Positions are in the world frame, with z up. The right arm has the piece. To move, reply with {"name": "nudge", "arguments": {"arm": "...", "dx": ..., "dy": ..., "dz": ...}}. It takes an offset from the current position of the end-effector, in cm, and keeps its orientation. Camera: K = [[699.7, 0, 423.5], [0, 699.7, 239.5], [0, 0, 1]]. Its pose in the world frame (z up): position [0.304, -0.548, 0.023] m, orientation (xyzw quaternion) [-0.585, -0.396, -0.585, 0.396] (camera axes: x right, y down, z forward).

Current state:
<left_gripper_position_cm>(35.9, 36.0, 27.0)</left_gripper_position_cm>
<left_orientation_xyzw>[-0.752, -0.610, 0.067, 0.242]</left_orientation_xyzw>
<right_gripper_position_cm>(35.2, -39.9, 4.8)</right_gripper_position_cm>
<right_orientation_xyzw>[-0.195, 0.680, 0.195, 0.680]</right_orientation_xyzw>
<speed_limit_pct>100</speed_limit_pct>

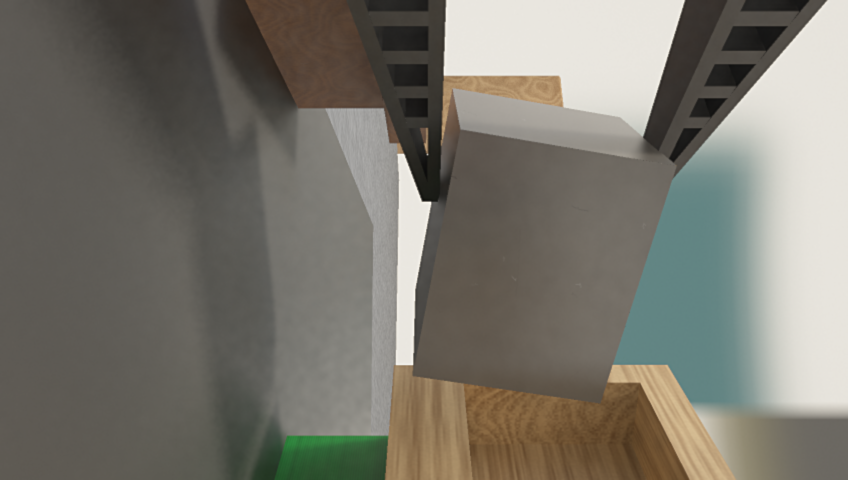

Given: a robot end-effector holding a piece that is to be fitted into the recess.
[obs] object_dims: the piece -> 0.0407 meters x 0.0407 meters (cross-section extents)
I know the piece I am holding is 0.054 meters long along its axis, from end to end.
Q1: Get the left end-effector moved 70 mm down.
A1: {"name": "nudge", "arguments": {"arm": "left", "dx": 0.0, "dy": 0.0, "dz": -7.0}}
